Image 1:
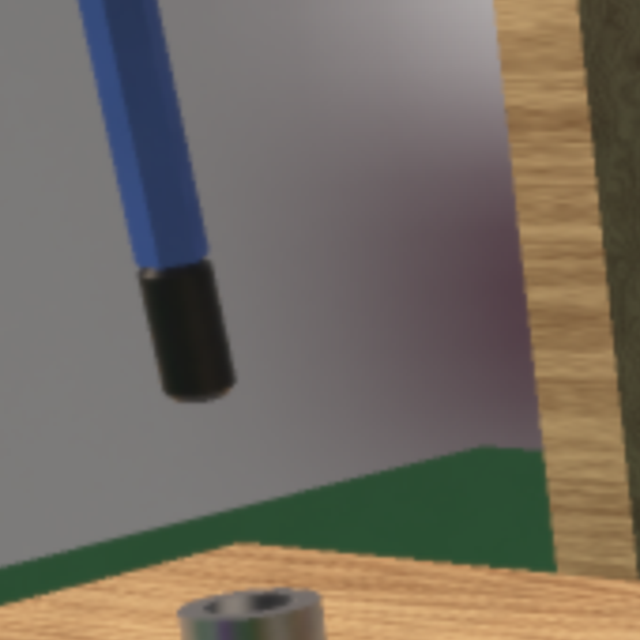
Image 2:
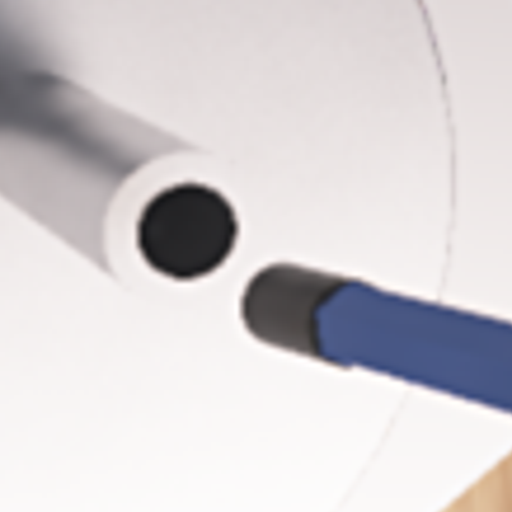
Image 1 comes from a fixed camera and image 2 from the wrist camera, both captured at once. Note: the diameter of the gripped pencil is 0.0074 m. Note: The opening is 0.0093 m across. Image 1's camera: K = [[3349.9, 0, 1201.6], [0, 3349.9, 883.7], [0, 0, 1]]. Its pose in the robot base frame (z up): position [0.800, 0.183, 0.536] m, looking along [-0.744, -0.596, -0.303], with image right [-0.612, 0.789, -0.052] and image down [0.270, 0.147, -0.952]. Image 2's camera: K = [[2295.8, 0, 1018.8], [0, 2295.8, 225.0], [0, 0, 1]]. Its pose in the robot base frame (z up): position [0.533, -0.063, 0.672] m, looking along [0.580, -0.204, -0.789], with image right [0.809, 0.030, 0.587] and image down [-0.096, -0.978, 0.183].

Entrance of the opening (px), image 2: x=187, y=231
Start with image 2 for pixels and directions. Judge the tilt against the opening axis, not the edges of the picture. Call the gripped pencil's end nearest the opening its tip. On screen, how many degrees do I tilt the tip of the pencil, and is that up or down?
4°, up
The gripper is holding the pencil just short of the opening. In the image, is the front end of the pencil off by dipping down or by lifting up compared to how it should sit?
down
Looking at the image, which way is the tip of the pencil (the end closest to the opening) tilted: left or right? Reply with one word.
left
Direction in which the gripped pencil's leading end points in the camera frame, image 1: [0.07, 0.90, 0.43]
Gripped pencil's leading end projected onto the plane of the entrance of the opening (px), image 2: x=196, y=253
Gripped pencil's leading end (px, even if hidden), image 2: x=276, y=303
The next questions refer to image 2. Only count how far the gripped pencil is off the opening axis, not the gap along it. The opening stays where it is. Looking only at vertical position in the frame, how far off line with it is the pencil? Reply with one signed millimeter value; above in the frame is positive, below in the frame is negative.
-2.1 mm
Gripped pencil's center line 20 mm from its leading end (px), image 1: x=160, y=202
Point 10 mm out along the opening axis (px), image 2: x=222, y=252
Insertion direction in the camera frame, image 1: [0.05, 0.95, 0.30]
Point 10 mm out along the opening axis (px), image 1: x=236, y=509
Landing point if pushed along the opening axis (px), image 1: x=231, y=603
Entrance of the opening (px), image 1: x=249, y=603
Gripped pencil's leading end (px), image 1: x=201, y=395
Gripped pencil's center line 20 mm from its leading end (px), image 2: x=392, y=335
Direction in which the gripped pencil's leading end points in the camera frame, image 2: [-0.69, -0.10, 0.72]
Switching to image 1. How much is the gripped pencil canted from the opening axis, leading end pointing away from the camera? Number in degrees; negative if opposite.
7
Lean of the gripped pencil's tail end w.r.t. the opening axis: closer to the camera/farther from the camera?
Closer
